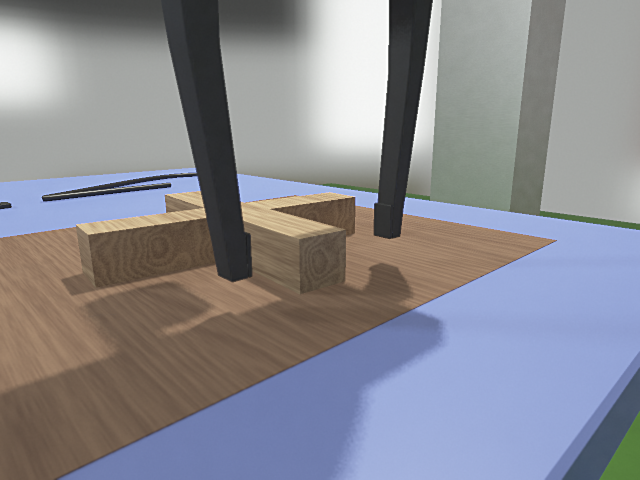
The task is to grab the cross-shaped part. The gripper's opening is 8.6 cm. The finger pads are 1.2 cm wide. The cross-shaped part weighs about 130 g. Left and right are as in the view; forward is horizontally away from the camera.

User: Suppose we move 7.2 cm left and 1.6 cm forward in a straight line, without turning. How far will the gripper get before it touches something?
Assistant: About 5.0 cm
